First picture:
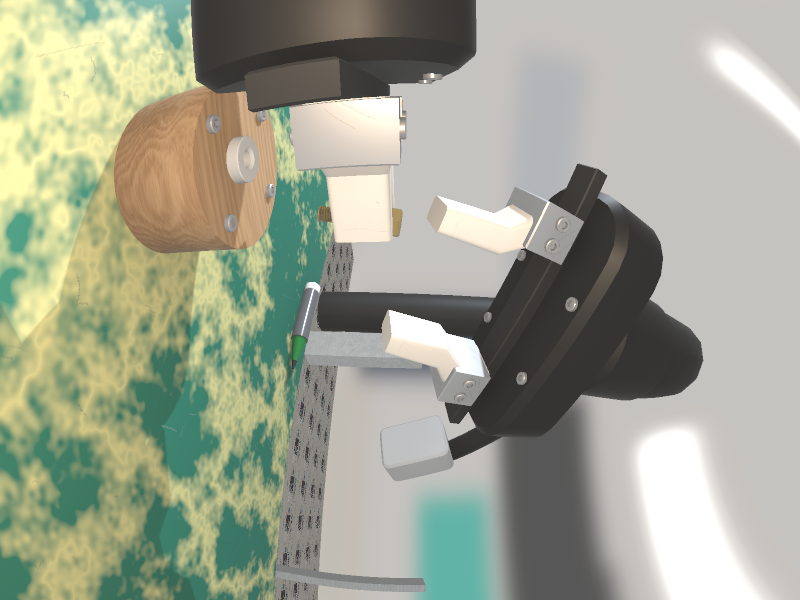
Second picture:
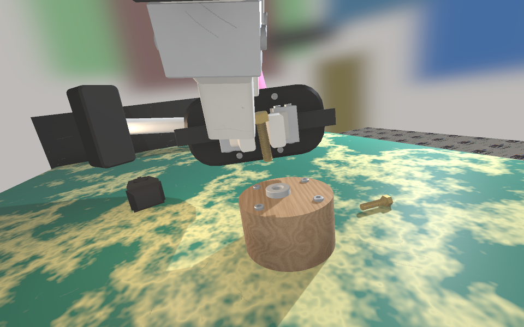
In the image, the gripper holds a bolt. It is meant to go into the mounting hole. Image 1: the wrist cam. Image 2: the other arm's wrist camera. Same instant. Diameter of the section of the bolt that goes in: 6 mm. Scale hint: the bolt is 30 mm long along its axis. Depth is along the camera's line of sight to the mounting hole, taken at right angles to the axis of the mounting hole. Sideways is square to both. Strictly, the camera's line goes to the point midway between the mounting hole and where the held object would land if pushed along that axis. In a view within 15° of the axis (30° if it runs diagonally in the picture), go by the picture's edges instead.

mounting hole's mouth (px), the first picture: [249, 158]
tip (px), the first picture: [319, 213]
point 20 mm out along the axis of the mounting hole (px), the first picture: [297, 153]
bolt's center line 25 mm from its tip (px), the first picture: [387, 221]
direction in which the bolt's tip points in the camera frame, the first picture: [-0.99, -0.15, 0.01]
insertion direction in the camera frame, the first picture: [-1.00, -0.02, 0.01]
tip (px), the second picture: [268, 160]
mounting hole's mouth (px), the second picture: [277, 187]
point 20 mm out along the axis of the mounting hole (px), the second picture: [274, 161]
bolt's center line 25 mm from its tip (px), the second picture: [260, 120]
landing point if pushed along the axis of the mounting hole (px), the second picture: [273, 201]
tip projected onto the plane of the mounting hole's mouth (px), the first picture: [251, 217]
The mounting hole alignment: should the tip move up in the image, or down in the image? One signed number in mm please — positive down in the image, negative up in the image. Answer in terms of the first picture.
-23
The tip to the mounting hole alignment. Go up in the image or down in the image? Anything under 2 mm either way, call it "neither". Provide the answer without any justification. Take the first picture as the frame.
up
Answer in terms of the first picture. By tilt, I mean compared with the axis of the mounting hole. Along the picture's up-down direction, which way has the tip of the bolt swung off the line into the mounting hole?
Upward
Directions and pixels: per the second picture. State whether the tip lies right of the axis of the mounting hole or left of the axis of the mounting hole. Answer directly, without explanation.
left
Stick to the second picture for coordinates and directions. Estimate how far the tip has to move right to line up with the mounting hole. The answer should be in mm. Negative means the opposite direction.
4
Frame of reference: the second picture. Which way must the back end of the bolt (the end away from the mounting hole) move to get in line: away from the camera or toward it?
Away from the camera
